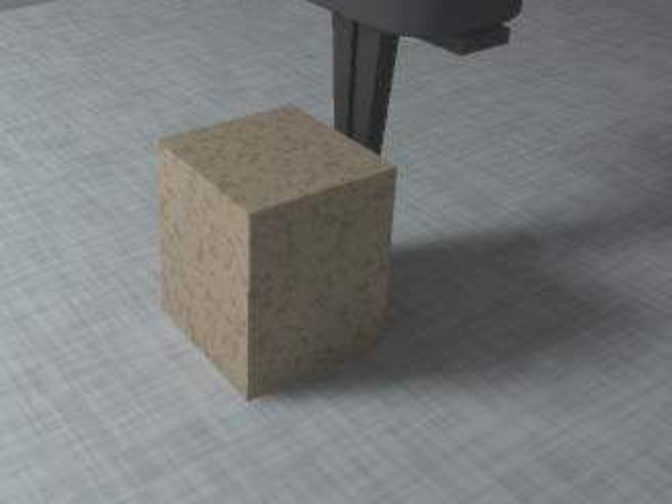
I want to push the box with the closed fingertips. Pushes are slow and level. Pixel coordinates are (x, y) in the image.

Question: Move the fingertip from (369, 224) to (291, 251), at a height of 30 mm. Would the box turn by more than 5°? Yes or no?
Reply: No
